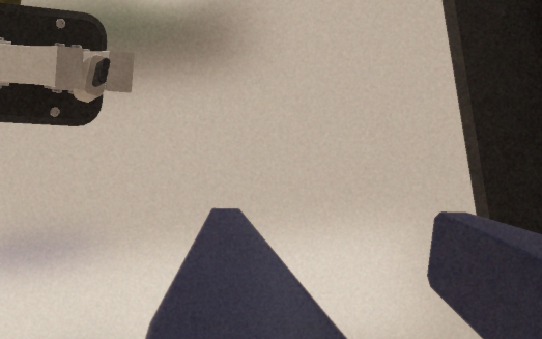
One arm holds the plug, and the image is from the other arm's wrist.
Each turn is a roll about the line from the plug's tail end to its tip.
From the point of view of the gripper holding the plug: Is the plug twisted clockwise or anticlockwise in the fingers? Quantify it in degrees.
13° anticlockwise
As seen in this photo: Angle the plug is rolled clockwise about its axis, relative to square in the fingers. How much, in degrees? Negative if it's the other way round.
13
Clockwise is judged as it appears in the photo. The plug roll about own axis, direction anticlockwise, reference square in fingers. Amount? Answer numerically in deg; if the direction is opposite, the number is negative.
-13
